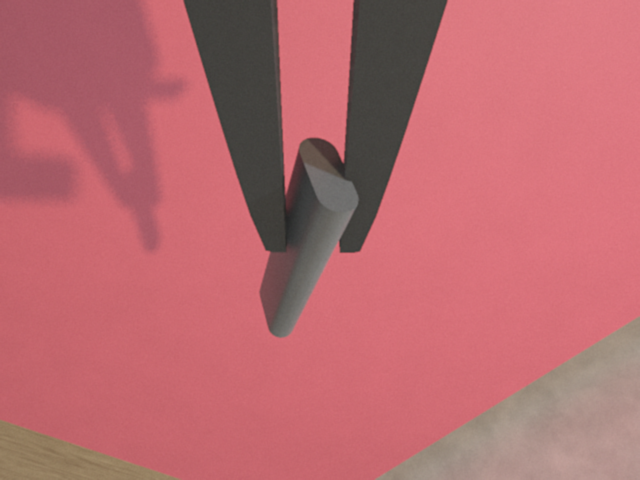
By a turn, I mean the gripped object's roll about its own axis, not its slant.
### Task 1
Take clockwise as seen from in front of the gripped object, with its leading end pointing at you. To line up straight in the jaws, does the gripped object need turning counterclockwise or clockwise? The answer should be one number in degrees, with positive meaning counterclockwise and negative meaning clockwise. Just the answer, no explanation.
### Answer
18
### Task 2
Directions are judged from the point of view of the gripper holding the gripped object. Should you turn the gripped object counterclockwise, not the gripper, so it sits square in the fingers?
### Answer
no
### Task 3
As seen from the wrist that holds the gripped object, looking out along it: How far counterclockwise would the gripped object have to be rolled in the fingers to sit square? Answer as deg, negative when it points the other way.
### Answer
-18
